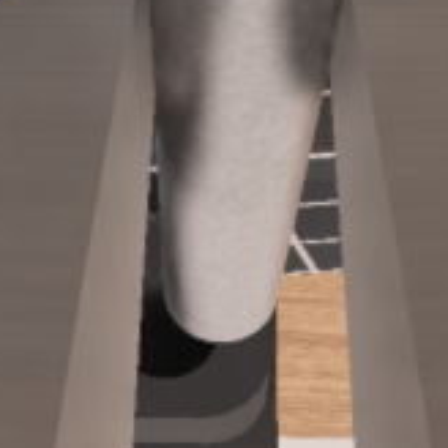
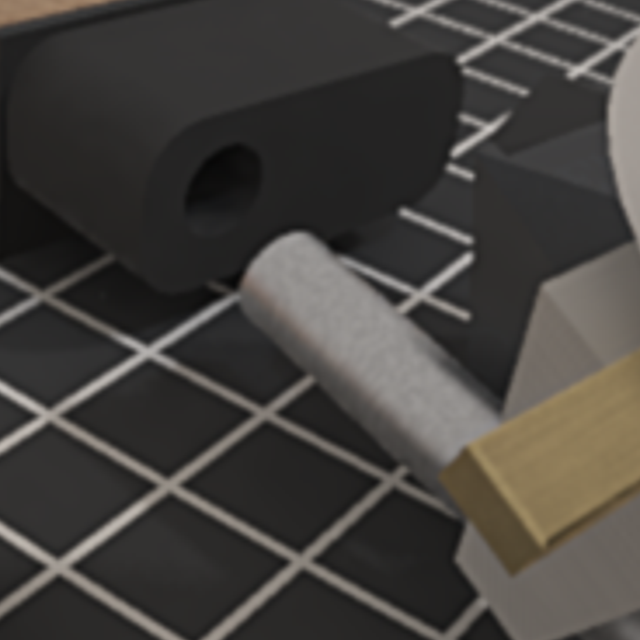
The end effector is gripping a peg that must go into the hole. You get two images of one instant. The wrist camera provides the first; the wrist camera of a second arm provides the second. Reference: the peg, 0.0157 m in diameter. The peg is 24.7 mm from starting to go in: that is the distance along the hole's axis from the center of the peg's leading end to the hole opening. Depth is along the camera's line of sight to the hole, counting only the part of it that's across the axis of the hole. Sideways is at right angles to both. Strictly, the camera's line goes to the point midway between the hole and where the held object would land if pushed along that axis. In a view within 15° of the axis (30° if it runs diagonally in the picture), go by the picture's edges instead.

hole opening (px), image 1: (165, 326)
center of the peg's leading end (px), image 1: (220, 287)
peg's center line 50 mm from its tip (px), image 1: (236, 104)
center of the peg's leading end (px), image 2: (280, 276)
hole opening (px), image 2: (224, 190)
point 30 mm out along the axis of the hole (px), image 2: (348, 272)
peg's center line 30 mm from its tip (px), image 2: (410, 395)
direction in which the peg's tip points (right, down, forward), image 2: [-0.57, -0.54, 0.62]
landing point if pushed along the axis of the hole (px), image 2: (180, 206)
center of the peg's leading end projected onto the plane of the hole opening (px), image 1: (224, 325)
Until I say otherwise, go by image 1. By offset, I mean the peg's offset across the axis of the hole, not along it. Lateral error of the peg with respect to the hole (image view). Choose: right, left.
Right
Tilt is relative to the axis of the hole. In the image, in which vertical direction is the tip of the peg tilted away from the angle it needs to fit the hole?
Down
